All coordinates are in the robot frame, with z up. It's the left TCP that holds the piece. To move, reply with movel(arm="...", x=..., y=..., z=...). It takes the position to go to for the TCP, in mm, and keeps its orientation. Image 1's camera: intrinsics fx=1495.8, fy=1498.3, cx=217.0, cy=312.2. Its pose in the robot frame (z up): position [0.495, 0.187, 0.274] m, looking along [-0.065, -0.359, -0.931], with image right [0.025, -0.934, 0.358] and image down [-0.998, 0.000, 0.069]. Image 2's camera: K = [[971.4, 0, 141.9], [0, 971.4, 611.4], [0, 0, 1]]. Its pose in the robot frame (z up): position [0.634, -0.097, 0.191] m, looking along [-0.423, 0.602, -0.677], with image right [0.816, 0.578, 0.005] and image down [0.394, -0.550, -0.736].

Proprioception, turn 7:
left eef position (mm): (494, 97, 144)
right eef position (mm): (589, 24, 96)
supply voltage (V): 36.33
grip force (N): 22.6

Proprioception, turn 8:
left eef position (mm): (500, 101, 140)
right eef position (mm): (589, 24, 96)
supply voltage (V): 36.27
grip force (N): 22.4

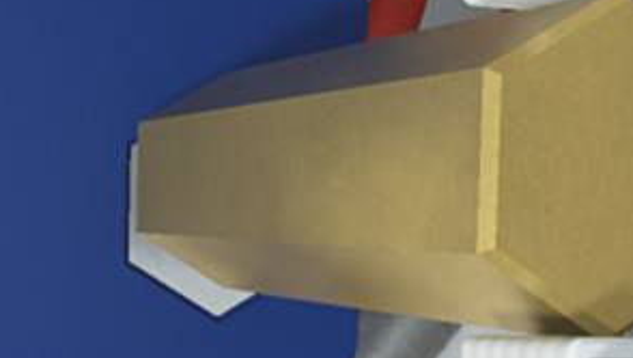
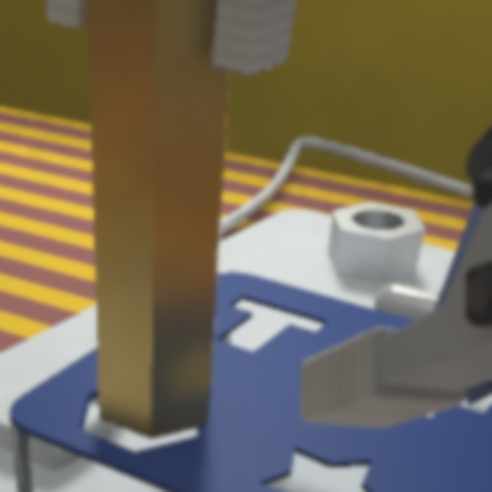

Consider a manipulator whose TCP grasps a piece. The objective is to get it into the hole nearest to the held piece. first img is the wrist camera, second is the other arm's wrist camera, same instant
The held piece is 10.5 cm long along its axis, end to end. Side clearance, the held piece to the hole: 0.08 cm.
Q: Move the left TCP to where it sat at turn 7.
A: movel(arm="left", x=494, y=97, z=144)

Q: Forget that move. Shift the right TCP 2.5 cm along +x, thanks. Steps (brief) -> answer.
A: Now at (589, 24, 96)
Move by (25, 0, 0)
x: 589 + 25 = 614
y: 24 + 0 = 24
z: 96 + 0 = 96
Answer: movel(arm="right", x=614, y=24, z=96)
